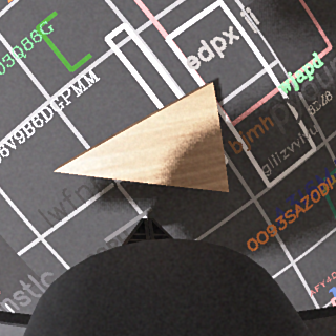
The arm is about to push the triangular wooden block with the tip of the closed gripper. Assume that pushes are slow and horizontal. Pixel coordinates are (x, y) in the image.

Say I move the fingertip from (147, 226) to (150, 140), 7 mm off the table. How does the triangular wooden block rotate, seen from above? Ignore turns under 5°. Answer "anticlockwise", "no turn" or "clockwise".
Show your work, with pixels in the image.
In the image, it goes mostly up.
The center of mass is at (164, 147).
The push's line passes left of the center of mass.
Pushing up, left of the center of mass, turns it clockwise.
Answer: clockwise
